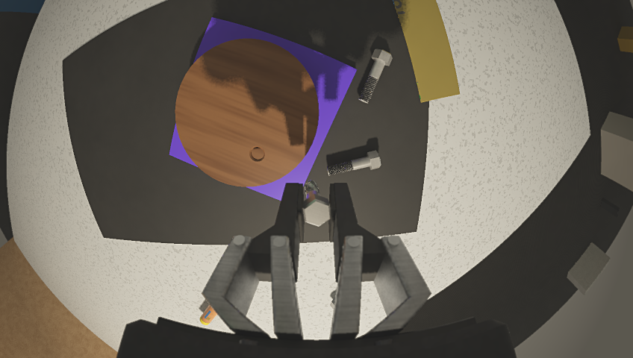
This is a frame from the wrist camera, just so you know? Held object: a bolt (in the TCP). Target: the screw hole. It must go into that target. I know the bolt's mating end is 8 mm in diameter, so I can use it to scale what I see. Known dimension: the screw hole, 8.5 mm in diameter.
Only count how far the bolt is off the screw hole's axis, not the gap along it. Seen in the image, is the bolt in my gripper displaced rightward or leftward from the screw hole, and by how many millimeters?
Rightward, 38.5 mm
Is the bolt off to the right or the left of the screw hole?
It's off to the right.
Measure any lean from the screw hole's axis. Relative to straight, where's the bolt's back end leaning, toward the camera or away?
It's leaning toward the camera.
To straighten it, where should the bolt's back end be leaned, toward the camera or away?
It should be leaned away from the camera.
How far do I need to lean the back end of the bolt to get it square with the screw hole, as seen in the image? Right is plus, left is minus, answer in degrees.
-2°
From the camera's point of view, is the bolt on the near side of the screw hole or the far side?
The far side.
